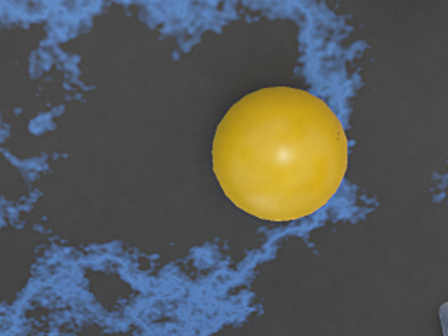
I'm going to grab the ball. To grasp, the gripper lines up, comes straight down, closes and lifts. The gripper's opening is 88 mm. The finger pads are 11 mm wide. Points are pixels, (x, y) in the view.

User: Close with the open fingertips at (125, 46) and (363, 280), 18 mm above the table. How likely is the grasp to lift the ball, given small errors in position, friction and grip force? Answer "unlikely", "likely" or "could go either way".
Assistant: could go either way
